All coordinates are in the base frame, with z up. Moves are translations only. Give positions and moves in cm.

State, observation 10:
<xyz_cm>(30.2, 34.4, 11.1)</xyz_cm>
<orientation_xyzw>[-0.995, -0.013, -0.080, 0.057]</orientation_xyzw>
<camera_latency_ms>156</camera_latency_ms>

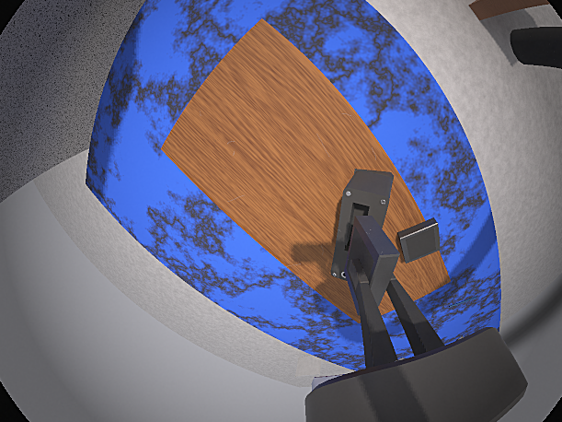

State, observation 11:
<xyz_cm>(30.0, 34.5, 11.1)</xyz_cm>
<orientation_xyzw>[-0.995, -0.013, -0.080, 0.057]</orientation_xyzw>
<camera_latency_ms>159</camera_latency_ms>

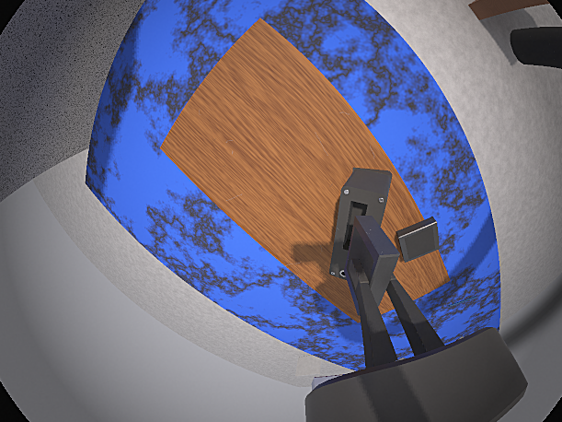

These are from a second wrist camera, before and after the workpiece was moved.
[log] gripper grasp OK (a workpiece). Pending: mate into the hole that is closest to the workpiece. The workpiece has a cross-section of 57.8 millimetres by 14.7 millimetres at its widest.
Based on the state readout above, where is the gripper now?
(30.0, 34.5, 11.1)
